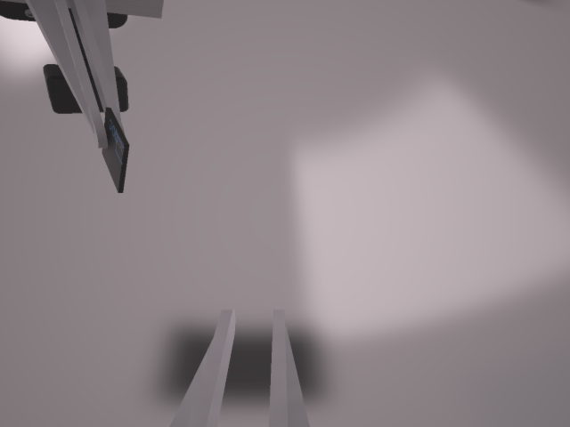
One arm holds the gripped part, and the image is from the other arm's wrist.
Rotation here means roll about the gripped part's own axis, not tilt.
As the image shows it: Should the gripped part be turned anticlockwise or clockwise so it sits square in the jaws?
anticlockwise
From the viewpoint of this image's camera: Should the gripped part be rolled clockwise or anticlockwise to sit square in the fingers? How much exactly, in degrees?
anticlockwise, 9°
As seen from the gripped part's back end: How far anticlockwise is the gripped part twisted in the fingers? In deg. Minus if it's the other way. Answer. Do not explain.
9
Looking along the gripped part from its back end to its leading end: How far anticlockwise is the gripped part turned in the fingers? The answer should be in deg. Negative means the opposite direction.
9
